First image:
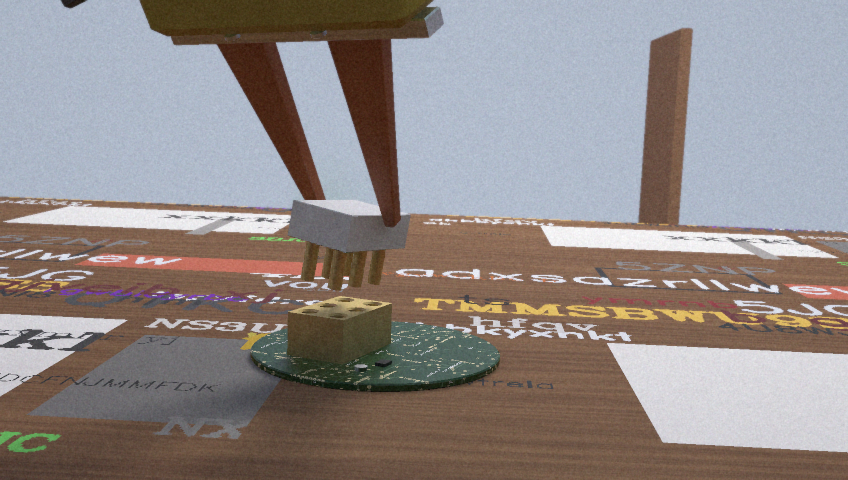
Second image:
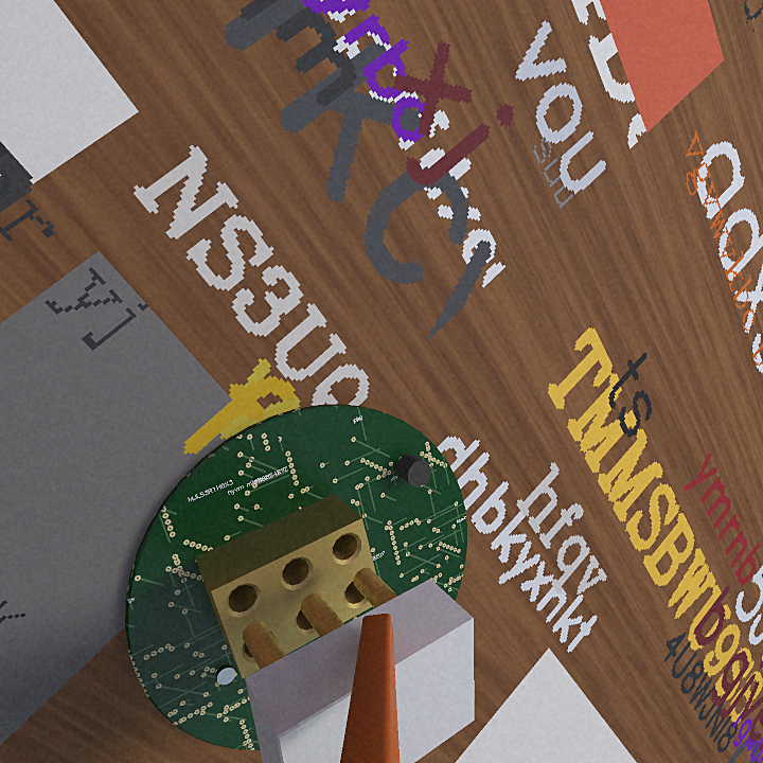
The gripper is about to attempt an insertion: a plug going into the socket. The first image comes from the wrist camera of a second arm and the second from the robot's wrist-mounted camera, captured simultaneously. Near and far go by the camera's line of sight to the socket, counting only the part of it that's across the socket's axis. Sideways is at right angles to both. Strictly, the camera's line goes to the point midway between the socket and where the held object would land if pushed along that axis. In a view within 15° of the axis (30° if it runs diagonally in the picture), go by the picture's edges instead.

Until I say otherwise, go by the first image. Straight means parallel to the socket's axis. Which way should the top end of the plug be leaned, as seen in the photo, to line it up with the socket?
Left

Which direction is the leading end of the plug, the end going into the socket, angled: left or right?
left

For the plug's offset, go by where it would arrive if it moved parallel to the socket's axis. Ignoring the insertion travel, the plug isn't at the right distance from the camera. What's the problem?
It's too close to the camera.

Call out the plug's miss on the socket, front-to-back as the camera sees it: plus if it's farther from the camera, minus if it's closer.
-1.7 mm

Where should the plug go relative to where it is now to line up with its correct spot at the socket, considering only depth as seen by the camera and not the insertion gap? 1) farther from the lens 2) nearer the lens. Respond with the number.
1
